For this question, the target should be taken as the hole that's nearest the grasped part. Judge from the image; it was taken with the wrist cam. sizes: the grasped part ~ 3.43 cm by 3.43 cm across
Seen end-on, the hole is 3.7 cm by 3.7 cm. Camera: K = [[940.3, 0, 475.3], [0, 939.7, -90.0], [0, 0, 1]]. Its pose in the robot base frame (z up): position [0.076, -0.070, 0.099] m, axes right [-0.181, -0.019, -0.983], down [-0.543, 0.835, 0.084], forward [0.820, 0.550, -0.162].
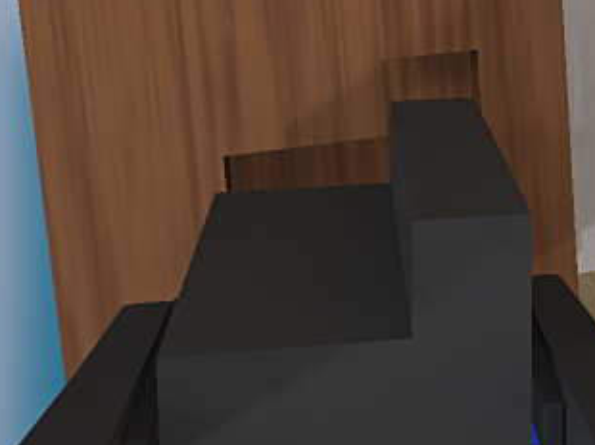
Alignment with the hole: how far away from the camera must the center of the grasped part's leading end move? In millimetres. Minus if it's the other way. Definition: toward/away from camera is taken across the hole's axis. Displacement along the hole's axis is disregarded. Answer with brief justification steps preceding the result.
Leading end at [347, 227], hole at [359, 188]
Gap along the axis ≈ 9.0 mm
Pushed straight in, it lands at [345, 200]
Its miss has a component of 10.1 px away from the camera
Scale that way ≈ 6.65 px/mm
Offset = 10.1 / 6.65 = 1.5 mm
=> -1.5
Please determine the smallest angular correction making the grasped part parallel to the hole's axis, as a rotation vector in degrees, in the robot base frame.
[1, -1, -2]
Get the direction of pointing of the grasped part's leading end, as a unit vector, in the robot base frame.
[0.88, 0.48, -0.03]
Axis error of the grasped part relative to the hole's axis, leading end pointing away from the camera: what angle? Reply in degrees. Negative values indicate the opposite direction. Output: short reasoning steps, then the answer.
If it were straight, the grasped part would be seen about 25° from end-on
It's seen about 23° from end-on
Its rear end leans 25 - 23 = 2° toward the camera, so its leading end points away from the camera
=> 2
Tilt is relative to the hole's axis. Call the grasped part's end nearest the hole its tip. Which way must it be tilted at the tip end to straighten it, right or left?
left
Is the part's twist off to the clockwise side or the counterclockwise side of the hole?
clockwise
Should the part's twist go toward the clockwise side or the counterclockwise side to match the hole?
counterclockwise
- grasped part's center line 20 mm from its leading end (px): [348, 300]
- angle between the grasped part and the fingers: 0°
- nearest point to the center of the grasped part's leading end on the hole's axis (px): [362, 214]
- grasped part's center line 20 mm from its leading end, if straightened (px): [354, 304]
